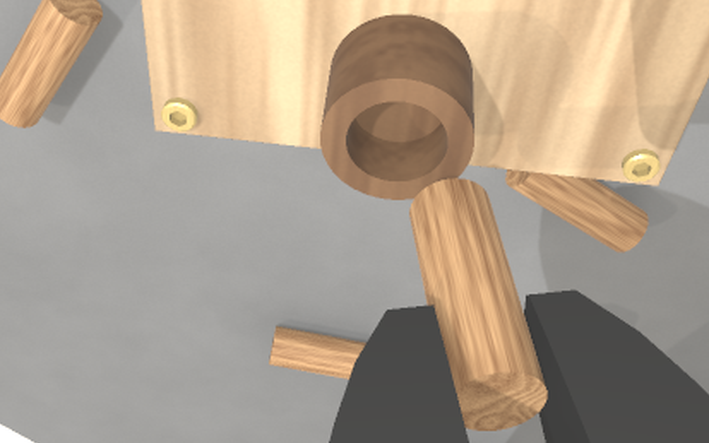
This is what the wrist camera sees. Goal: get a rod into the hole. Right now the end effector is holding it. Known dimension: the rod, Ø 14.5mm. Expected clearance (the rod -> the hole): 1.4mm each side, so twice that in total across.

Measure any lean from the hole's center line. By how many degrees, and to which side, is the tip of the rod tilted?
9° to the left
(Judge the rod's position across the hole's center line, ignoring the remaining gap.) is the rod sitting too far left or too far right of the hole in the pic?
too far right
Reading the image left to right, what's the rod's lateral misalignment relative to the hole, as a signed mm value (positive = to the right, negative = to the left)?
+10 mm
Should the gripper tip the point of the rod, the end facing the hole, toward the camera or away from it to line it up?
Toward the camera
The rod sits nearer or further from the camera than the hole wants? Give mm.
Further, 14 mm.
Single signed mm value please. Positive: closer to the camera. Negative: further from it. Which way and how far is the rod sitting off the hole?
-14
